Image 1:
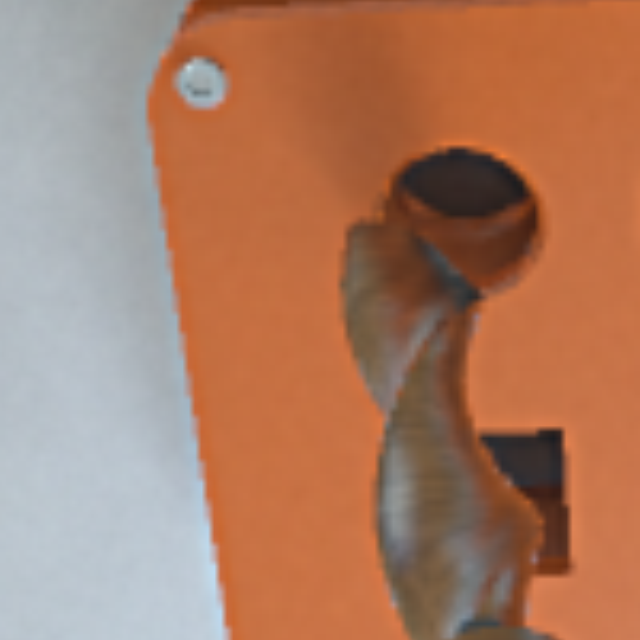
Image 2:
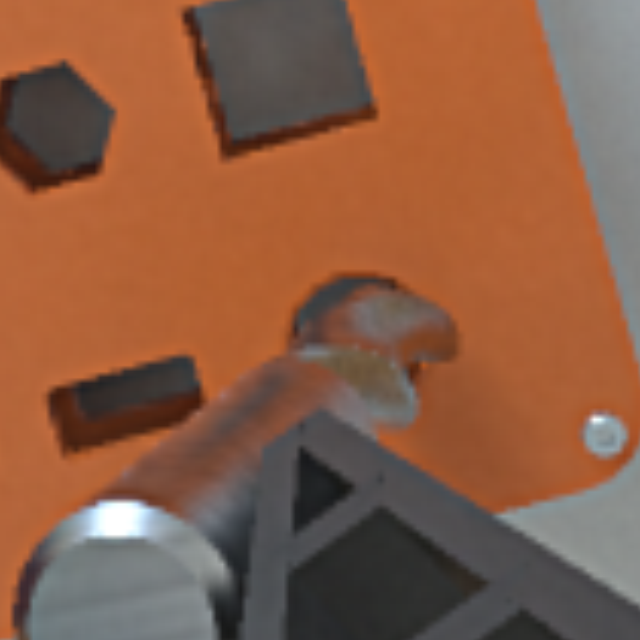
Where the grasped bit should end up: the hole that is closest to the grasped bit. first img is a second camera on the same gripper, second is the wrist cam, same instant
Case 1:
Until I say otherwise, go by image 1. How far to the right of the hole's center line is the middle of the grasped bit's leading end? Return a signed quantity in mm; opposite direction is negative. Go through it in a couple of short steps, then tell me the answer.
Leading end at (404, 260), hole at (460, 224)
Gap along the axis ≈ 3.2 mm
Pushed straight in, it lands at (406, 245)
Its miss has a component of 51.3 px to the left
Scale that way ≈ 10.67 px/mm
Offset = 51.3 / 10.67 = 4.8 mm
Answer: -4.8
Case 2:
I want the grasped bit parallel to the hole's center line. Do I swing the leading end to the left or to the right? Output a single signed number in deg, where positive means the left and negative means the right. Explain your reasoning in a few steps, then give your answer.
Leading end at (404, 260)
50 mm back along its center line: (477, 615)
If it were straight, that would be at (361, 559)
The difference has a component of 121.5 px to the right
At about 13.92 px/mm, that's 121.5 / 13.92 = 8.7 mm
Its back end leans asin(8.7 / 50) = 10° that way, so its leading end points to the left
Answer: -10
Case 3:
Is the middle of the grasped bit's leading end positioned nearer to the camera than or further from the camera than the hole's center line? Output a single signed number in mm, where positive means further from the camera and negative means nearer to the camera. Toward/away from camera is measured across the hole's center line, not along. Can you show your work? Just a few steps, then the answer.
Image 1: leading end at (404, 260), hole at (460, 224)
Image 2: leading end at (404, 324), hole at (359, 346)
Let g be the gap along the axis, d the offset away from image 1's camera, and s the offset to the right in image 1
s ≈ -4.8 mm
In image 1 it looks 3.8 mm out along the axis: 0.41 g + 0.91 d + 0.03 s = 3.8
In image 2 it looks -2.0 mm out along the axis: 0.24 g - 0.97 d + 0.02 s = -2.0
Solving: g = 3.4 mm, d = 2.8 mm
Answer: 2.8
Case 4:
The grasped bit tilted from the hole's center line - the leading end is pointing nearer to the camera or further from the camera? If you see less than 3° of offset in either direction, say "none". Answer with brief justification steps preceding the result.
Leading end at (404, 260)
50 mm back along its center line: (477, 615)
If it were straight, that would be at (361, 559)
The difference has a component of 51.6 px further from the camera
At about 11.57 px/mm, that's 51.6 / 11.57 = 4.5 mm
Its back end leans asin(4.5 / 50) = 5° that way, so its leading end points nearer to the camera
Answer: Nearer
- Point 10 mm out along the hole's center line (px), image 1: (456, 270)
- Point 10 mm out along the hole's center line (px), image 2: (361, 371)
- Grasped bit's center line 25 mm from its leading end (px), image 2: (365, 366)
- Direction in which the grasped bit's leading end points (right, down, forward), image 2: [0.24, 0.05, 0.97]
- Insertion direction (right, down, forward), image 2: [0.06, -0.03, 1.00]
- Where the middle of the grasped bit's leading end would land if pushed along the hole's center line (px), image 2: (403, 316)
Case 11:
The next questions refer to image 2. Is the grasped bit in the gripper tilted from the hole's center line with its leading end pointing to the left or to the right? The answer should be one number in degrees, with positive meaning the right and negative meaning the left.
10
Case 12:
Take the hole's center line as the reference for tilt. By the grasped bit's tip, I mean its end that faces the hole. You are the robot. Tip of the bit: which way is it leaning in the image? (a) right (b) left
a
